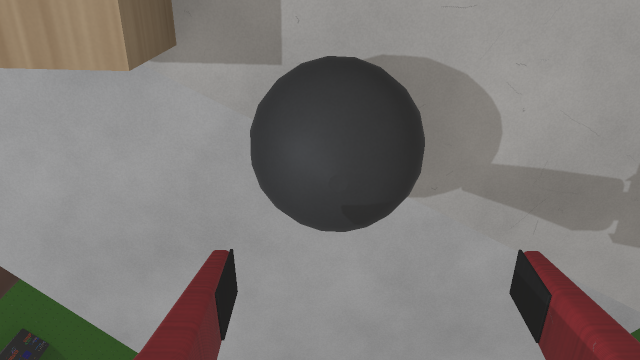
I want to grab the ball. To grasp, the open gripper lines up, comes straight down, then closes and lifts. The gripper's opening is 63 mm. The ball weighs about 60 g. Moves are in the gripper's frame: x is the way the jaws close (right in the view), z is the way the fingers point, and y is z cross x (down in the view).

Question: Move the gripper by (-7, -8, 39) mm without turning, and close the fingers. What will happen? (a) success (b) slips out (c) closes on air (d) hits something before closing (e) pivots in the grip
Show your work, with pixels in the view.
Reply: Open fingertips: (233, 167) and (445, 167)
Their height above the table: 48 mm
Way in: clear.
The fingers overlap it by 10 mm from their tips.
They meet a corner or a slope.
That's too steep for friction to hold.
Answer: b

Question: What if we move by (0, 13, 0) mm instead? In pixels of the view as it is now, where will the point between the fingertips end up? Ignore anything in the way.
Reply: (371, 313)

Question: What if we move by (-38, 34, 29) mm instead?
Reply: (241, 302)

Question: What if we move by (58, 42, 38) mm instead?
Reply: (530, 302)

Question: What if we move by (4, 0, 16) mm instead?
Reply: (382, 233)

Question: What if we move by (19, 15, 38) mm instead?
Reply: (420, 237)

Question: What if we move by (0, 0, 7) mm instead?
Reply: (371, 254)
